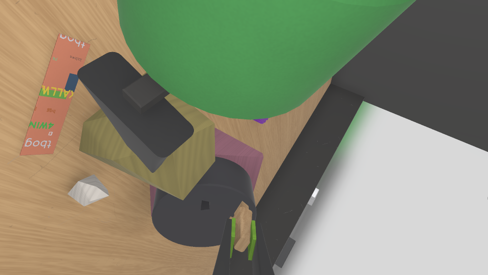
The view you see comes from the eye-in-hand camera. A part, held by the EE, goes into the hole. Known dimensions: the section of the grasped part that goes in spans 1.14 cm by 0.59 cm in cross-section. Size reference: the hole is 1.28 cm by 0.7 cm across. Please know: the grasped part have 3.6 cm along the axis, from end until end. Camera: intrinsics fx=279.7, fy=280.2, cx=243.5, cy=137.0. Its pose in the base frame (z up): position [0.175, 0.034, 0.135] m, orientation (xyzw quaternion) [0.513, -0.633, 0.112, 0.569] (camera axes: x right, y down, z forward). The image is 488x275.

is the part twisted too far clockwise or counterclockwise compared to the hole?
clockwise
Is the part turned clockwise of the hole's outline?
Yes.
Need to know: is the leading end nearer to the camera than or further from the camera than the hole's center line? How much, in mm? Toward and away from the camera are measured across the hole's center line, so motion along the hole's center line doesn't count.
21.7 mm nearer
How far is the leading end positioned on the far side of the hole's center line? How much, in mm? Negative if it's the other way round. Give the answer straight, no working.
-21.7
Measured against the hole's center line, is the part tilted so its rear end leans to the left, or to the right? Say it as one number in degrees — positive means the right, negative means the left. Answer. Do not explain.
-5
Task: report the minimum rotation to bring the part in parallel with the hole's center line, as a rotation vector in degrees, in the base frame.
[9, -11, 14]
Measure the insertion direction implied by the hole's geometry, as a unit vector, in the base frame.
[0.00, -0.79, -0.62]
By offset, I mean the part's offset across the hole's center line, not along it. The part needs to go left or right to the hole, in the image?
Left
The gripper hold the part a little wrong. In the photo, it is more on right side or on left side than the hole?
Right side
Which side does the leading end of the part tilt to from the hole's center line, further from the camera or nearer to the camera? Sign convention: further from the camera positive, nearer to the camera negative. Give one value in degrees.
19
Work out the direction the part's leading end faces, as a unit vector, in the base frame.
[-0.30, -0.83, -0.47]
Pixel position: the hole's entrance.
(205, 205)
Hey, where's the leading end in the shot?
(241, 208)
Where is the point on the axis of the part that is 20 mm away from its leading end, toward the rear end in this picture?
(241, 226)
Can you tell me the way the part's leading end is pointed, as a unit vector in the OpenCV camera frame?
[-0.01, -0.34, 0.94]
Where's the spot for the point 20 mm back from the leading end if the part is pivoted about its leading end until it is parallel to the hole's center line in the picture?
(245, 233)
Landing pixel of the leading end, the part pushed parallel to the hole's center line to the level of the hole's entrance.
(239, 185)
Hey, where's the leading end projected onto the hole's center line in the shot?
(205, 229)
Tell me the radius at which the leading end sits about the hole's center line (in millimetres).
34.5
